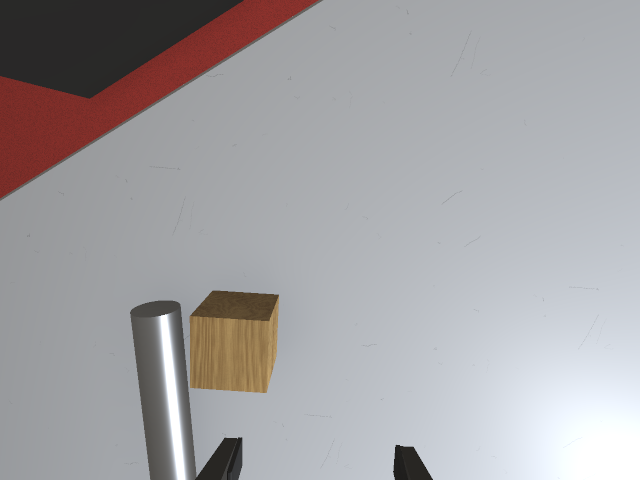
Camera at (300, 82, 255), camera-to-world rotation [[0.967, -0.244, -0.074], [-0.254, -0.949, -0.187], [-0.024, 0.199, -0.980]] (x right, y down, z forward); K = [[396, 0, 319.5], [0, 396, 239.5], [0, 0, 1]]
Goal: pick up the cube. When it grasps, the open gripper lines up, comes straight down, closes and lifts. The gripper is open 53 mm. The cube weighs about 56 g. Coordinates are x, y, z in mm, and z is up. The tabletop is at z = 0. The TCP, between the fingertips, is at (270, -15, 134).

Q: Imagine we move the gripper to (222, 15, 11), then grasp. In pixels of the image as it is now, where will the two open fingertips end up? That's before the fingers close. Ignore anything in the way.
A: (199, 290) and (280, 293)

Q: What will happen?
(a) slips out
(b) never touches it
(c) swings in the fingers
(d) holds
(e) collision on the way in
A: d

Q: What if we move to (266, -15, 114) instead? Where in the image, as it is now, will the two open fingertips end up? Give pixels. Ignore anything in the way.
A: (242, 417) and (375, 423)
